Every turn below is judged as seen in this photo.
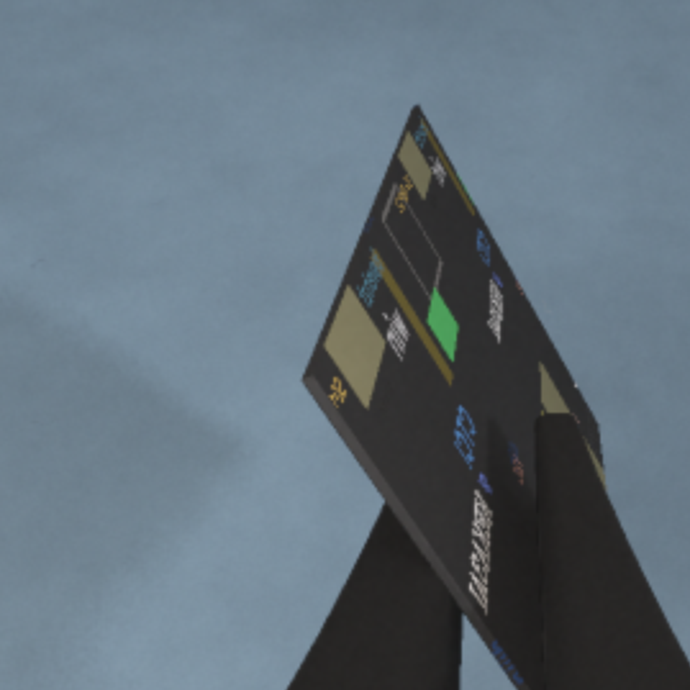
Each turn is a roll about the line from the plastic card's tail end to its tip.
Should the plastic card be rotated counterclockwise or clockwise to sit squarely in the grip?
Clockwise

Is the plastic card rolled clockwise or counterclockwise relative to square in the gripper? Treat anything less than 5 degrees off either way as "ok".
Counterclockwise
